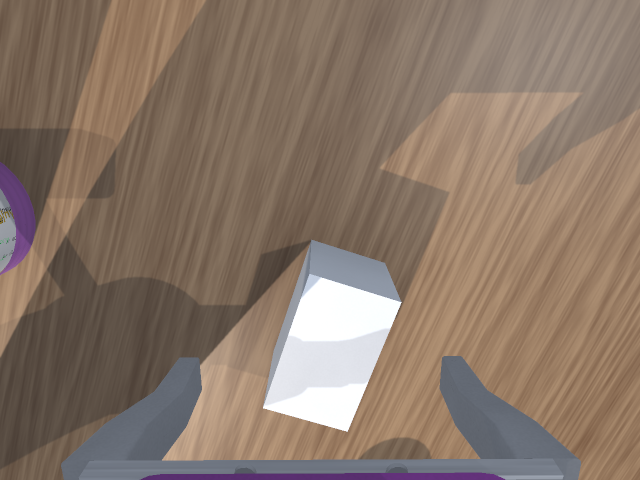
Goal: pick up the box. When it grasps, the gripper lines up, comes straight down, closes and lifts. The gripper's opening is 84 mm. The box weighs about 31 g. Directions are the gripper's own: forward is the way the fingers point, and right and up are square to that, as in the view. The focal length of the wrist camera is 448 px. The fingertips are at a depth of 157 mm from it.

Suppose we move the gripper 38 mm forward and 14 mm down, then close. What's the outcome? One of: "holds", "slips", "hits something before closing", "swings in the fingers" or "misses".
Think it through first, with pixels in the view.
Open fingertips: (225, 353) and (416, 352)
Their height above the table: 41 mm
Way in: clear.
The fingers overlap it by 7 mm from their tips.
Width at the pads: 44 mm
Once gripped, the pads press on it about 15° from head-on.
Weight: about 31 g
Center of mass: (328, 330), 2 mm horizontally from the middle of where it's gripped
The pads can hold that.
Answer: holds

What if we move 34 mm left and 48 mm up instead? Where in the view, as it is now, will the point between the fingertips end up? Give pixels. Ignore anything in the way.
(213, 243)

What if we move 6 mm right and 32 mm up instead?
(340, 288)

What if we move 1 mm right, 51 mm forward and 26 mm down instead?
(322, 360)

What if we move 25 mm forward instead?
(320, 339)

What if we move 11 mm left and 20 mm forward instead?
(292, 344)

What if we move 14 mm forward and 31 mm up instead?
(320, 277)

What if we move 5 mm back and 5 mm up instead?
(320, 368)

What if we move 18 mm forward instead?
(320, 346)
